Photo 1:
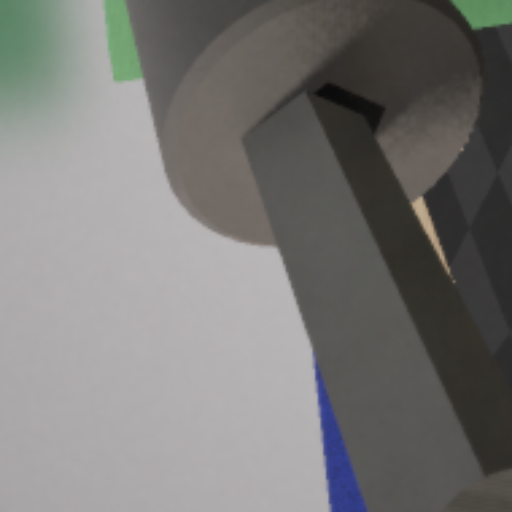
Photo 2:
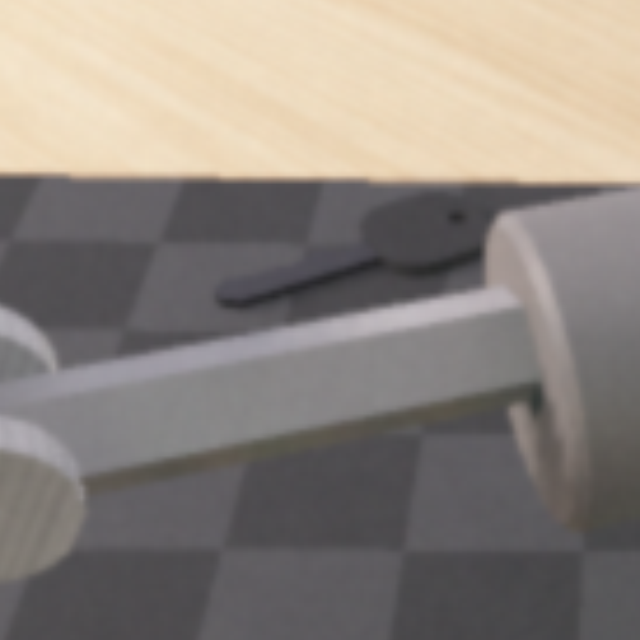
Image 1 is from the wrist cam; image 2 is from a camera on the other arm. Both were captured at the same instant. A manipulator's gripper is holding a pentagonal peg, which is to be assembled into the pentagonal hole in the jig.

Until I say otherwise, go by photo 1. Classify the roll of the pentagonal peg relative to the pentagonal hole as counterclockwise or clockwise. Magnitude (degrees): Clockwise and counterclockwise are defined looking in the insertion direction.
0°
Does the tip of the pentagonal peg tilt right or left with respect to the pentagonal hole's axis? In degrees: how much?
0°
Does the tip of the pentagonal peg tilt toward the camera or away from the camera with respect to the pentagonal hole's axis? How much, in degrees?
0°
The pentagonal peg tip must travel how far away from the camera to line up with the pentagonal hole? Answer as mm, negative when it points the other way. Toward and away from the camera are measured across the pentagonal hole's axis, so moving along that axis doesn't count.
0.6
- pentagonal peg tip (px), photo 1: (304, 142)
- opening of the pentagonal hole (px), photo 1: (326, 134)
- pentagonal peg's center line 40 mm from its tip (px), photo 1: (433, 444)
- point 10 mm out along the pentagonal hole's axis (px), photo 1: (352, 190)
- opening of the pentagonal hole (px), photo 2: (525, 362)
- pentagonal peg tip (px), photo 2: (521, 343)
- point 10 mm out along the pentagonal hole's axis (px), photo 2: (443, 380)
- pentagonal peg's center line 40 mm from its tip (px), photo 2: (171, 414)
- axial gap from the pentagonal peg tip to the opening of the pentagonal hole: 0.2 mm
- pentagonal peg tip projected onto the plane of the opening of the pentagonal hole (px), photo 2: (523, 343)
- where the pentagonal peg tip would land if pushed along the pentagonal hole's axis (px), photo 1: (303, 141)
